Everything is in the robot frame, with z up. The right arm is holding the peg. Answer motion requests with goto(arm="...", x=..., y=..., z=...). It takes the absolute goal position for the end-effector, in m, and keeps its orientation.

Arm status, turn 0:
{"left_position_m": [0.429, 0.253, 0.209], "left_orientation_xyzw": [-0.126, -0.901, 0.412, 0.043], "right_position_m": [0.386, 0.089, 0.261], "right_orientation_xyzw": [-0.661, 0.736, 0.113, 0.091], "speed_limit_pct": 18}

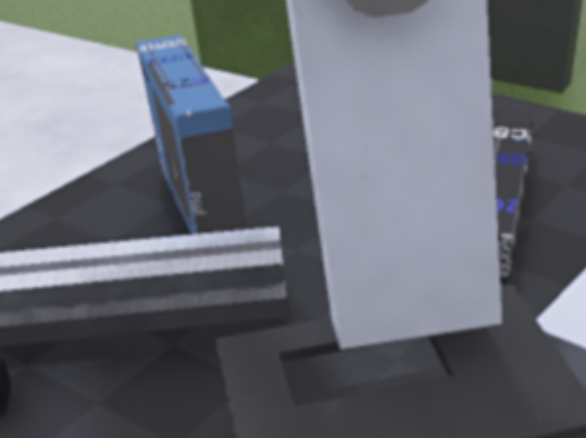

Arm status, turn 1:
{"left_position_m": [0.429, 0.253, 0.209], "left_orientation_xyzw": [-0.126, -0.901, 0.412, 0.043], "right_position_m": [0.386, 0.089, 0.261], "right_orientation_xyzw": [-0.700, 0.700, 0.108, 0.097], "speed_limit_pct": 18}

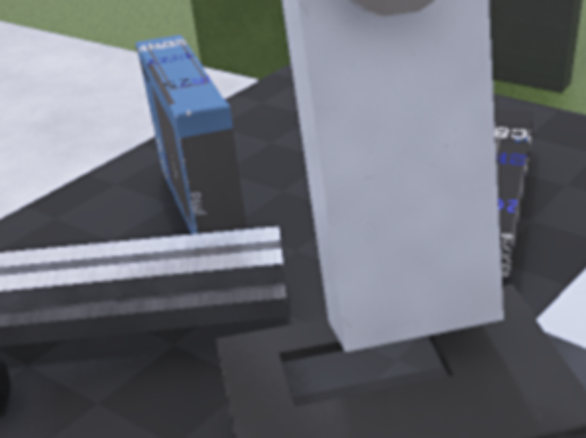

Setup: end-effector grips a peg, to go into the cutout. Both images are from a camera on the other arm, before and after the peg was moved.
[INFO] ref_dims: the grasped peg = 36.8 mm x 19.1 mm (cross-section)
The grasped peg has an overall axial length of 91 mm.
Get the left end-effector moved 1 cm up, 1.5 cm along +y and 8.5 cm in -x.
goto(arm="left", x=0.344, y=0.268, z=0.219)

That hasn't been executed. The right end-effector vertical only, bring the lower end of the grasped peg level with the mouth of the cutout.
goto(arm="right", x=0.386, y=0.089, z=0.253)
